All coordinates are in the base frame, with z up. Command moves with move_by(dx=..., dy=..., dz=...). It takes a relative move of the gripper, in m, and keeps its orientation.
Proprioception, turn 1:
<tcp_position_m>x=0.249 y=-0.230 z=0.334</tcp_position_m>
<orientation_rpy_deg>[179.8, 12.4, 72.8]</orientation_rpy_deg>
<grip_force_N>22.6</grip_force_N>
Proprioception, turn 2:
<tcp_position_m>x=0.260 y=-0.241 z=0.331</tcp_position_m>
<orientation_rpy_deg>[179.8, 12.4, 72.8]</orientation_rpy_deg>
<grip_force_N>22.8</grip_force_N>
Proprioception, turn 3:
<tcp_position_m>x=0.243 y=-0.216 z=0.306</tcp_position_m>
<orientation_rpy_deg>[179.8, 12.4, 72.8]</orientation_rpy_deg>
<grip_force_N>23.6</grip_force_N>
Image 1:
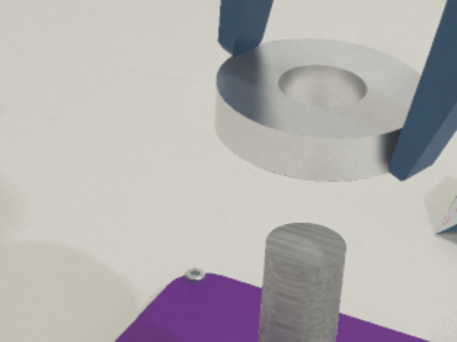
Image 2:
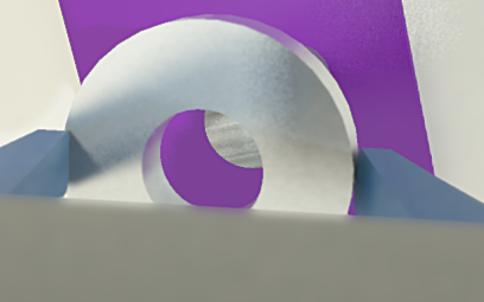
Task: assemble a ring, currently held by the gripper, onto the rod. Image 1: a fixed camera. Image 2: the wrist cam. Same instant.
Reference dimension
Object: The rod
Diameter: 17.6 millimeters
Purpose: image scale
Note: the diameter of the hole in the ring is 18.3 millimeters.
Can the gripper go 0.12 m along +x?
move_by(dx=0.120, dy=0.000, dz=0.000)

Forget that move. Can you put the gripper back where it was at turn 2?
move_by(dx=0.017, dy=-0.025, dz=0.025)
